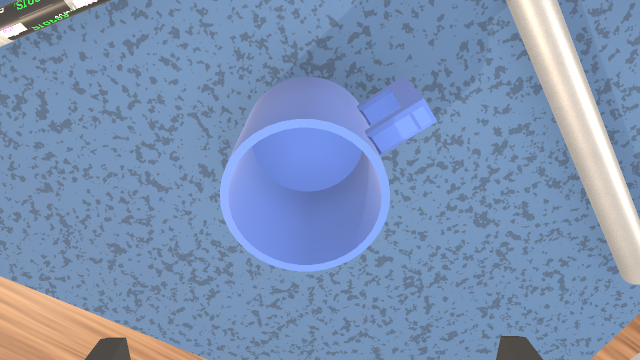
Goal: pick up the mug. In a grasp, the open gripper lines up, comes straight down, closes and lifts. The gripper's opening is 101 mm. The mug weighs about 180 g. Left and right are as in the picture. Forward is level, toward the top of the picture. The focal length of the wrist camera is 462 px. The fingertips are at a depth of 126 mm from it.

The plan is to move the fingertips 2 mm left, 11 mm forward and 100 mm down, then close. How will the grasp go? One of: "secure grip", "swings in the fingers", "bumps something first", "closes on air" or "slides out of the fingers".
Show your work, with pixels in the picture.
Open fingertips: (201, 169) and (419, 170)
Their height above the table: 57 mm
Way in: clear.
The fingers overlap it by 23 mm from their tips.
Width at the pads: 70 mm
Once gripped, the pads press on it head-on.
Weight: about 180 g
Center of mass: (317, 154), 7 mm horizontally from the middle of where it's gripped
The pads can hold that.
Answer: secure grip

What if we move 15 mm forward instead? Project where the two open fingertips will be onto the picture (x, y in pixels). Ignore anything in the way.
(119, 307) and (506, 306)

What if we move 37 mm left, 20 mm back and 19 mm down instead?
(46, 355) and (356, 354)

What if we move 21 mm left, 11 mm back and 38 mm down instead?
(114, 294) and (396, 293)

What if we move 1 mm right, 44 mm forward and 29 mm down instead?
(142, 161) and (488, 162)

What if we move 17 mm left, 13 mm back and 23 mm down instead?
(109, 330) and (415, 329)
